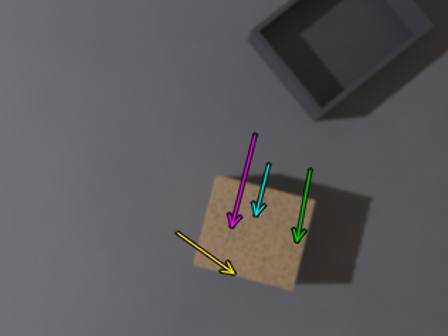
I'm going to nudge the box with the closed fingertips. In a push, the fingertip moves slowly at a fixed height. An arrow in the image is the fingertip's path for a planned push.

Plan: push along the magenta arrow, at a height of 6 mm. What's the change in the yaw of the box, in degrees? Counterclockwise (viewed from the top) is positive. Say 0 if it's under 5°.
24
